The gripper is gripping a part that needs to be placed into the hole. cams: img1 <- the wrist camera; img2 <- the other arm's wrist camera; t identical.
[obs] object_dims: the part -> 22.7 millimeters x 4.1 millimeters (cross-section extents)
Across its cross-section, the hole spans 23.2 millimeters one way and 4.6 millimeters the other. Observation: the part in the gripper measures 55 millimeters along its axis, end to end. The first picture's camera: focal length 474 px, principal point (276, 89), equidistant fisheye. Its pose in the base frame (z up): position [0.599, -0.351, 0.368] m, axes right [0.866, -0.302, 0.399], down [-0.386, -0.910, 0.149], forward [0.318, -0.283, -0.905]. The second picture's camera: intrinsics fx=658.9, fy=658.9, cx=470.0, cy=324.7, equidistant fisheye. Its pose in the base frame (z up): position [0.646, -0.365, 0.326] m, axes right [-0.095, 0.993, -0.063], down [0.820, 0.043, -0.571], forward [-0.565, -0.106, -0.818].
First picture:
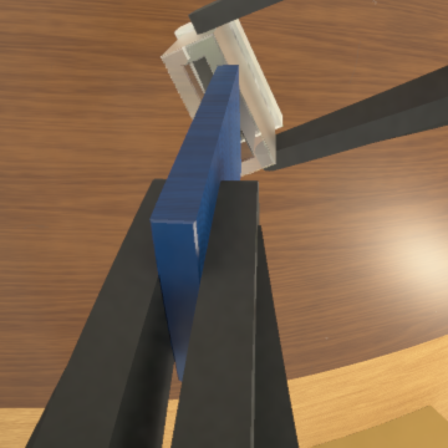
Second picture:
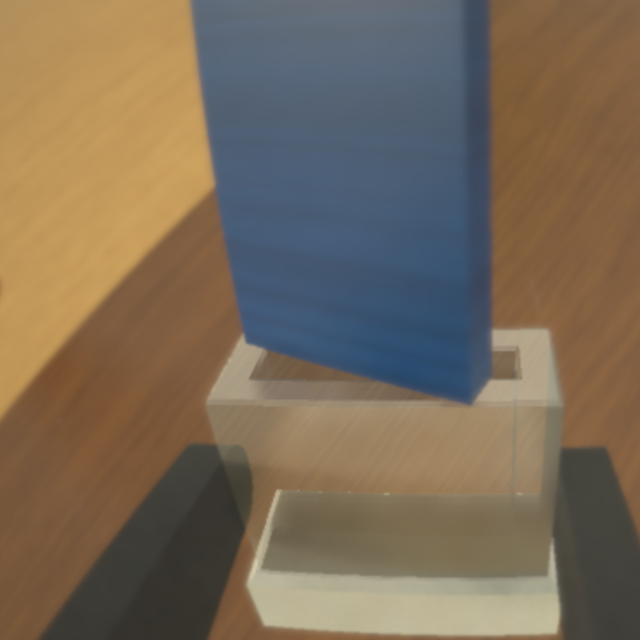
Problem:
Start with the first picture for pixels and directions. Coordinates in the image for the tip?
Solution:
(229, 119)

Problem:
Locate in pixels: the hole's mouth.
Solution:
(219, 112)

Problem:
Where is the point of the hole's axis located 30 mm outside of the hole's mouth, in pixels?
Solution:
(197, 183)

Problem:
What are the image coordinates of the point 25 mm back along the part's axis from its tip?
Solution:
(215, 177)

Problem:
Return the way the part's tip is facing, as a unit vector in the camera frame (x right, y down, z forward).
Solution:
[-0.01, -0.30, 0.96]

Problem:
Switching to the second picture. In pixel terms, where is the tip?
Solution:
(359, 361)

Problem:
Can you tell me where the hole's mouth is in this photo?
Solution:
(384, 362)

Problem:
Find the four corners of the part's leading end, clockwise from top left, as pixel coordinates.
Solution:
(246, 345), (273, 324), (491, 378), (471, 407)

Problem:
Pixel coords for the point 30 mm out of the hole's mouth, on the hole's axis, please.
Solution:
(355, 7)

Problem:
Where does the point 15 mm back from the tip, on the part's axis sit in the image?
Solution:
(340, 194)

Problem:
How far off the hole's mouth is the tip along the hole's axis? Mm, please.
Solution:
1 mm

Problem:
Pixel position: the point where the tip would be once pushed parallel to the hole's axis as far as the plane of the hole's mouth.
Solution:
(361, 373)

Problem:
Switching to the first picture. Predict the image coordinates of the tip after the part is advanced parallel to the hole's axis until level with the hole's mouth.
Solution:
(230, 117)

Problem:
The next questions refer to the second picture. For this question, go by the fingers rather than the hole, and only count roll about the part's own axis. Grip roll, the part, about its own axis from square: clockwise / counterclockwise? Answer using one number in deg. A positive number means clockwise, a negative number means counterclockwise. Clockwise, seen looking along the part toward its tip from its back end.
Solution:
0.0

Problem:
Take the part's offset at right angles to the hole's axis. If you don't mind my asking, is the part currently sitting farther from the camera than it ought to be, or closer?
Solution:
closer

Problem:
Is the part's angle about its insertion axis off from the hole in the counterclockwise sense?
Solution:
No.

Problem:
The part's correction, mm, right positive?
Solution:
2 mm

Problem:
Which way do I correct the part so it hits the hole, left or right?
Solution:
right

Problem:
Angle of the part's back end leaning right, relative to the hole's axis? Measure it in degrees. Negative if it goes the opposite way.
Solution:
0.0

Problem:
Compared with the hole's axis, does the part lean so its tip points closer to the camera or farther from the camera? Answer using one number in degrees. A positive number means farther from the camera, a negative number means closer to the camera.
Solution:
0.0

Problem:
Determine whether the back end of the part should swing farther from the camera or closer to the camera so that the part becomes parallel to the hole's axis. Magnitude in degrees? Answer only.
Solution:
0.0°
